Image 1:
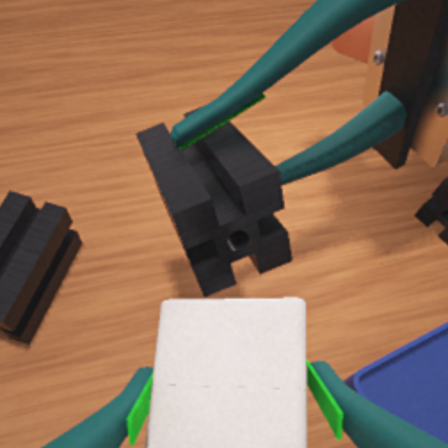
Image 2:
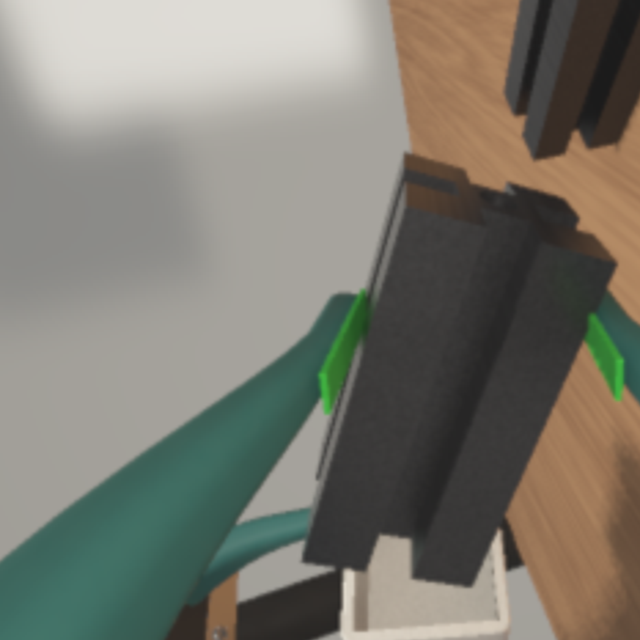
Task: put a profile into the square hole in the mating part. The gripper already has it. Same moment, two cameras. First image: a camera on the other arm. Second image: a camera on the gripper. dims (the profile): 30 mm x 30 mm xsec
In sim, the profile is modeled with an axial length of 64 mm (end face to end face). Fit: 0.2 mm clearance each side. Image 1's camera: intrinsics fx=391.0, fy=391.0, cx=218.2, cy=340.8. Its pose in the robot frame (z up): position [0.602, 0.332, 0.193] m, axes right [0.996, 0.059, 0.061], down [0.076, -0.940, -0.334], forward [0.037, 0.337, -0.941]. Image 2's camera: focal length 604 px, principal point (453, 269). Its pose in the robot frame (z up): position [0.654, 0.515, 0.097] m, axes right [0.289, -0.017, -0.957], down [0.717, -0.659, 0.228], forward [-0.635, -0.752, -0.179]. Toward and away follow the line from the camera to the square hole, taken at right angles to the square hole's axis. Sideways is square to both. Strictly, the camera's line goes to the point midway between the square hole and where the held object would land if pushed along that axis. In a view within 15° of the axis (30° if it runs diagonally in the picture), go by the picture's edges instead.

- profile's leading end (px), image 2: (390, 508)
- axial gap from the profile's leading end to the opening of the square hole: 23.9 mm
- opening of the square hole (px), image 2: (423, 548)
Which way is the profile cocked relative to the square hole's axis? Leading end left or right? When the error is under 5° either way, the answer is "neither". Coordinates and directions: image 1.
right
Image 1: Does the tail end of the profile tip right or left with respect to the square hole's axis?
left
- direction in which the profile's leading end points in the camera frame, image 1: [0.29, 0.68, -0.67]
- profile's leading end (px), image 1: (238, 240)
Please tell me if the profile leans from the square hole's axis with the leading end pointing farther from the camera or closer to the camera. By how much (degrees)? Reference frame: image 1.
closer, 27°
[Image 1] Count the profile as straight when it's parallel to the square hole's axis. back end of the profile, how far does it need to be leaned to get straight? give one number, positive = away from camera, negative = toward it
-27°
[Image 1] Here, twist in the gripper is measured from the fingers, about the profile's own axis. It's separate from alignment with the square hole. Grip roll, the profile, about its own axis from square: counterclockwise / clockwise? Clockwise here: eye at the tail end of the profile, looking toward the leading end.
counterclockwise
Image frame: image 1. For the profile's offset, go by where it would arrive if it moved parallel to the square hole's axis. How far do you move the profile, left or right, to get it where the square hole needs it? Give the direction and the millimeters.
1.4 mm right
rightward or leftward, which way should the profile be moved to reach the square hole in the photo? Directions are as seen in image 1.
rightward
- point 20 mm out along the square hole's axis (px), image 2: (415, 517)
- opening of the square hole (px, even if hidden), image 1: (238, 324)
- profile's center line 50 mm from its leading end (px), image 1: (194, 171)
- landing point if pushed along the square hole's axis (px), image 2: (403, 546)
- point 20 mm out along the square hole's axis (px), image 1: (242, 260)
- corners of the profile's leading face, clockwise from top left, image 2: (321, 442), (457, 467), (472, 588), (300, 563)
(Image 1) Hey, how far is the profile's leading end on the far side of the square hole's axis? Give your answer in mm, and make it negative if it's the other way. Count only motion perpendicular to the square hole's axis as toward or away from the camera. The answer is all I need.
-4.2
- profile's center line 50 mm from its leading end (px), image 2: (470, 281)
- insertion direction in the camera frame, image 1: [-0.06, 0.95, -0.31]
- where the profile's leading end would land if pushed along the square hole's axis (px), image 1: (234, 318)
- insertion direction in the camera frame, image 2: [0.05, 0.65, 0.76]
